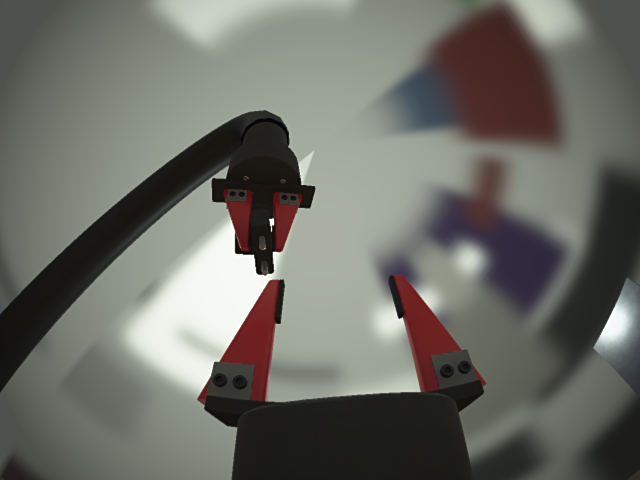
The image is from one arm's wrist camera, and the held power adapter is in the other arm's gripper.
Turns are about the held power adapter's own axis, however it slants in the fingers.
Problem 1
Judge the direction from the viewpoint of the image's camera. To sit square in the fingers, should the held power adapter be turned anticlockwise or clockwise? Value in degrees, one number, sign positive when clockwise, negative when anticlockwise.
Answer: 8.5
